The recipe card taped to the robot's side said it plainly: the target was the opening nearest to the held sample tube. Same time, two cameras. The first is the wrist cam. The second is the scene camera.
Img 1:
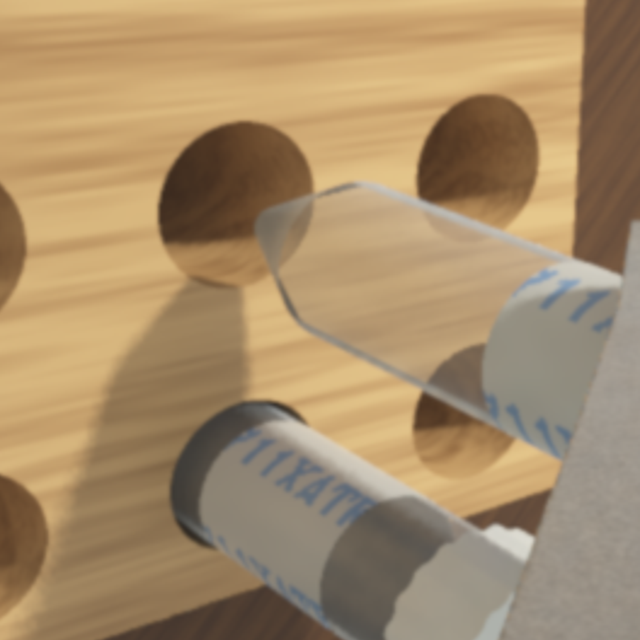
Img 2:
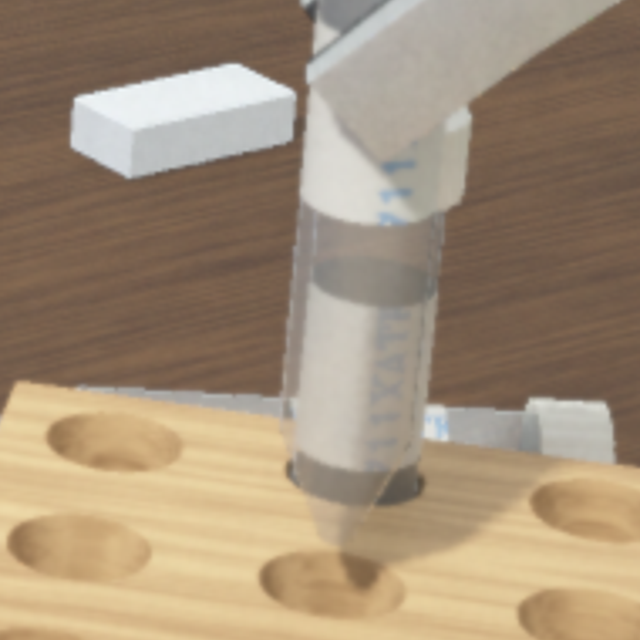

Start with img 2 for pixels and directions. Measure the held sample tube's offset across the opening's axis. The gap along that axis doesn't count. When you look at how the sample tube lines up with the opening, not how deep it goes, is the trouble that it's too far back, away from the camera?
Yes
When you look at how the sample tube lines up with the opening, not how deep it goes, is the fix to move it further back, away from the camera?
No
